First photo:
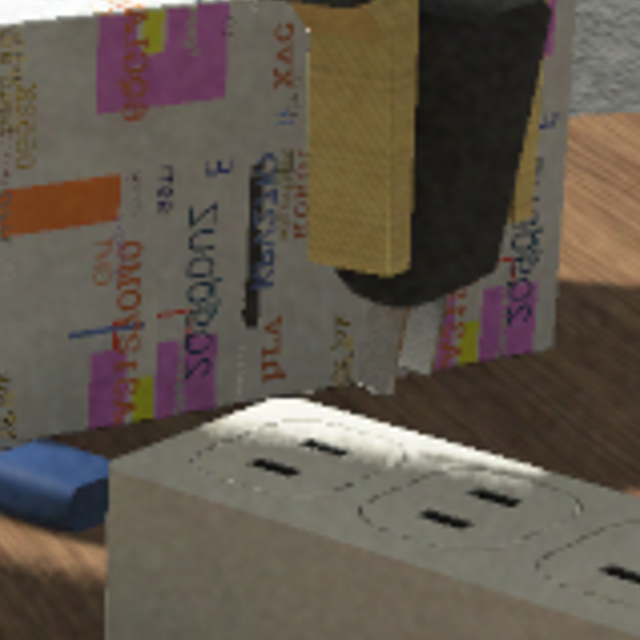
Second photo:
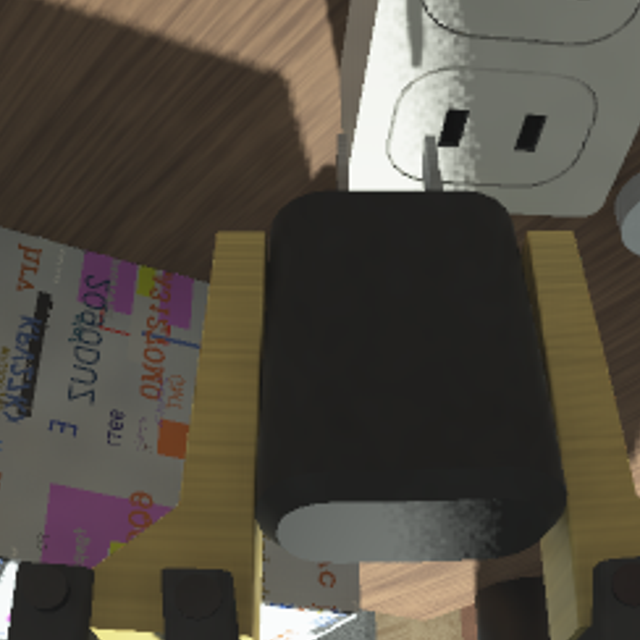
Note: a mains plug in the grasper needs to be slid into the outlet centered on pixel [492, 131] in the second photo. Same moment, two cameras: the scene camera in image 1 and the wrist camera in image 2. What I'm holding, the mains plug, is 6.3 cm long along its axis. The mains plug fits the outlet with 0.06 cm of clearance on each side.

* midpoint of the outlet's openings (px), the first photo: (300, 457)
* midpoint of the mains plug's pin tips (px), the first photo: (392, 380)
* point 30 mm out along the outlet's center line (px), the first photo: (308, 271)
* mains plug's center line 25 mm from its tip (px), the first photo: (423, 232)
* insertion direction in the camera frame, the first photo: [-0.01, 0.94, 0.34]
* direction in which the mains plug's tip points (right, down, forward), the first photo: [-0.14, 0.90, 0.41]
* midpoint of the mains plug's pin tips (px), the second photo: (384, 150)
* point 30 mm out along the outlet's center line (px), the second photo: (520, 286)
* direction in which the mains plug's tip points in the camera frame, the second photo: [0.00, -0.62, 0.79]
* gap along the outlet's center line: 0.9 cm
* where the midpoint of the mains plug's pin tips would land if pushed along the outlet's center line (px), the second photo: (381, 107)
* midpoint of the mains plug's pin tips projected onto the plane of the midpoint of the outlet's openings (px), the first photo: (390, 433)

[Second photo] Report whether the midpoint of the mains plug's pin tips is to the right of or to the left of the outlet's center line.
left

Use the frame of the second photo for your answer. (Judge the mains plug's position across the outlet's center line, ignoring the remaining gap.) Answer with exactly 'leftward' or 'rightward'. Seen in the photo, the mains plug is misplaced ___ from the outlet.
leftward

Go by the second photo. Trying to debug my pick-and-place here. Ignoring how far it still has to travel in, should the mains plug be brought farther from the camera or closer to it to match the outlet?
Farther

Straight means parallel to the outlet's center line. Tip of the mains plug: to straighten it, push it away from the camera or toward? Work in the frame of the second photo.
Toward

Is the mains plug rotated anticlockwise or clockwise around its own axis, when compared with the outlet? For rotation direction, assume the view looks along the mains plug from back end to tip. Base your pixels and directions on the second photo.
anticlockwise

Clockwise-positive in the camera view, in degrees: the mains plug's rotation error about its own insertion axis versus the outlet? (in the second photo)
-6°
